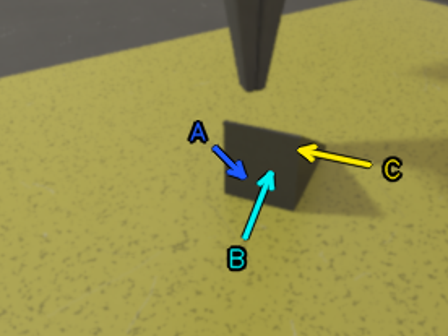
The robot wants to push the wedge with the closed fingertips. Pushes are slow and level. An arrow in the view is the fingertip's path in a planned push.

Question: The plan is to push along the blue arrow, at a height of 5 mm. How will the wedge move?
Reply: It slides, and turns counterclockwise by about 25° (seen from above).
